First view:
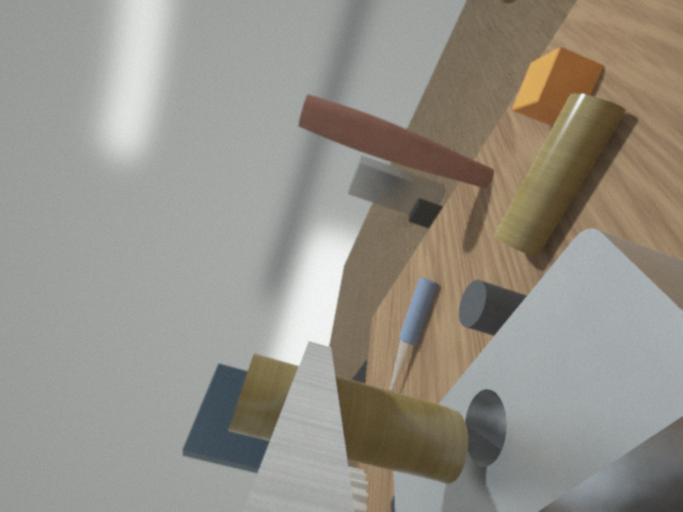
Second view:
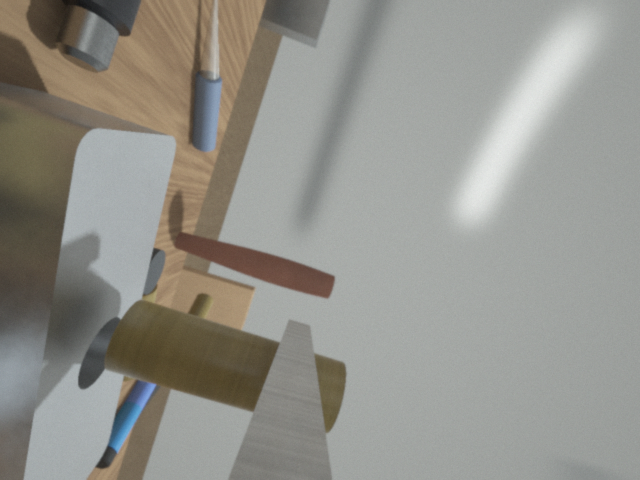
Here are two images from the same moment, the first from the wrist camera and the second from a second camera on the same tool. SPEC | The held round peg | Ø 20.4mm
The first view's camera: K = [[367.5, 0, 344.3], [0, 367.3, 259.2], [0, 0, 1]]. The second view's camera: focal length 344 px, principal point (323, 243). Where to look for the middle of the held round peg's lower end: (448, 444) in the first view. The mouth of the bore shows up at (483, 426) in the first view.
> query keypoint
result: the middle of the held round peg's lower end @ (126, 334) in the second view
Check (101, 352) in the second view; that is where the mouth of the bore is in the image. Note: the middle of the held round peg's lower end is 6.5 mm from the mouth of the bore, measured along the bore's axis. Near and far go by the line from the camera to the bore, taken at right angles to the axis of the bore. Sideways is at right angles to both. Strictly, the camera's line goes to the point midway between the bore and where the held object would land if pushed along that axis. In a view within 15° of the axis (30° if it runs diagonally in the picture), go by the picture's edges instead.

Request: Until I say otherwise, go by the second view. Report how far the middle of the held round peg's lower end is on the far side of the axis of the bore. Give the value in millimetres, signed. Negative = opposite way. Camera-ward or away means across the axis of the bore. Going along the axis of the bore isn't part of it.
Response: -7.5
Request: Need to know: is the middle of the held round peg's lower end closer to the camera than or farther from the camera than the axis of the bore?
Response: Closer
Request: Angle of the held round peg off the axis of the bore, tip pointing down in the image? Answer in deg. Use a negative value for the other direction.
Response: -1
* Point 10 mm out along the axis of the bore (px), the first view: (452, 417)
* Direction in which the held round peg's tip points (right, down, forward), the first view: [0.94, 0.31, 0.15]
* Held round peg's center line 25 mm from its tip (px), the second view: (212, 359)
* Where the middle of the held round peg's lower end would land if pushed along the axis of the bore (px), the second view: (103, 327)
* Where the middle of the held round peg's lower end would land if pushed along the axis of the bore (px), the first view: (468, 449)
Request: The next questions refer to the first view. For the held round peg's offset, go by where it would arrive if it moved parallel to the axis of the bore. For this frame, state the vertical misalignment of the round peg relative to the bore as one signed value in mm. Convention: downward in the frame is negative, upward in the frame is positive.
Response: -7.3 mm
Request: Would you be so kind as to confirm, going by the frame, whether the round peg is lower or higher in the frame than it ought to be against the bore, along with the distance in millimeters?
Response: Lower, 7.3 mm
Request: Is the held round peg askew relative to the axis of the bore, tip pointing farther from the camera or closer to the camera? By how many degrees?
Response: 1° farther
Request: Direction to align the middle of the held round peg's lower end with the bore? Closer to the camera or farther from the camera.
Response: Closer
